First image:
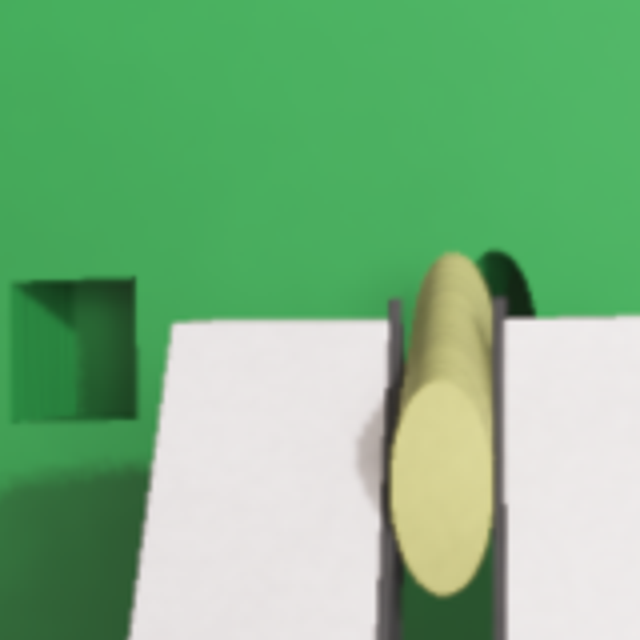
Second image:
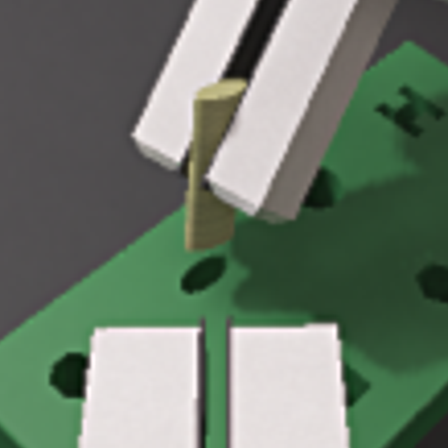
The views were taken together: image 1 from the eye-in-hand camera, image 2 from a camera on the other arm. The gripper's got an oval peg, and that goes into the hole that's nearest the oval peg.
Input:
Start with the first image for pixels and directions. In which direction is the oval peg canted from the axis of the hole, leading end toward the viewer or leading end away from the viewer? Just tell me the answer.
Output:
Away

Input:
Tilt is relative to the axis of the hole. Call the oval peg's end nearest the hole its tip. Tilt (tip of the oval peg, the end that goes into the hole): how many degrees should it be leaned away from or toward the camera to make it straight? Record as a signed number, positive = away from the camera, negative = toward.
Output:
-14°
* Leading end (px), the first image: (453, 341)
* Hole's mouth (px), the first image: (498, 337)
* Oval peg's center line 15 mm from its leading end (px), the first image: (447, 416)
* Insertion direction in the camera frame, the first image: [0.30, 0.17, 0.94]
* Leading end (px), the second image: (209, 239)
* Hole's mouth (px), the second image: (204, 273)
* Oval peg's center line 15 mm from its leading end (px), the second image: (215, 157)
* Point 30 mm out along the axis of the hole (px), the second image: (221, 154)
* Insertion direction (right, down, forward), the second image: [-0.09, 0.71, 0.69]
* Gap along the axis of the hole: 9.3 mm
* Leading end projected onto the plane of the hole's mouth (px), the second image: (204, 273)
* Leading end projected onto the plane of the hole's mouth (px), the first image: (498, 337)

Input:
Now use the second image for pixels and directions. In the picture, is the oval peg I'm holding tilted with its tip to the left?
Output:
No

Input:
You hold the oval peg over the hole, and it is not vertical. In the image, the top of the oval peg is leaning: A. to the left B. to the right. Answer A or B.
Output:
A
